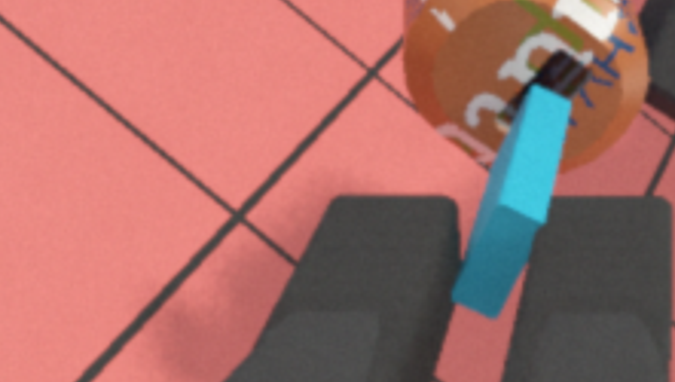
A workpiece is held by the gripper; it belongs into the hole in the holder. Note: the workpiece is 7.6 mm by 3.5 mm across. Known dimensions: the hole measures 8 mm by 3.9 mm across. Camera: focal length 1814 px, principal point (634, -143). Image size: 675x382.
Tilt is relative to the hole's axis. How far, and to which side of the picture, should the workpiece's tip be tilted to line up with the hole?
8° to the left
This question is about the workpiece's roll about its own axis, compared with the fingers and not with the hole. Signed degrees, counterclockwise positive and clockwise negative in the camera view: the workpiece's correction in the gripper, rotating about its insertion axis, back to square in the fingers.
27°
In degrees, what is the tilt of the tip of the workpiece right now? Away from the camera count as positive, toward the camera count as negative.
+9°
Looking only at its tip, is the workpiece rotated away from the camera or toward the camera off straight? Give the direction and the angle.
Away from the camera, 9°
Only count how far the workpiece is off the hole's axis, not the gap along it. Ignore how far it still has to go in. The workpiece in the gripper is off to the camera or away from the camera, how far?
Away from the camera, 2 mm.
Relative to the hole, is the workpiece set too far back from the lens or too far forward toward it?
Too far back from the lens, 2 mm.
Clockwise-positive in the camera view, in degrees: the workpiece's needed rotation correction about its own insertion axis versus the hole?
14°
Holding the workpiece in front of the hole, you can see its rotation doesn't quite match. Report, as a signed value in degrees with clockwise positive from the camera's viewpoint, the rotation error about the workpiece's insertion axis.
-14 degrees
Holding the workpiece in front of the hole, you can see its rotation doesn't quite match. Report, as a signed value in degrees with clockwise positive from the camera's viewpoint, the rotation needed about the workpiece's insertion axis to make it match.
+14 degrees
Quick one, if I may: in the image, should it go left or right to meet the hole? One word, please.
right
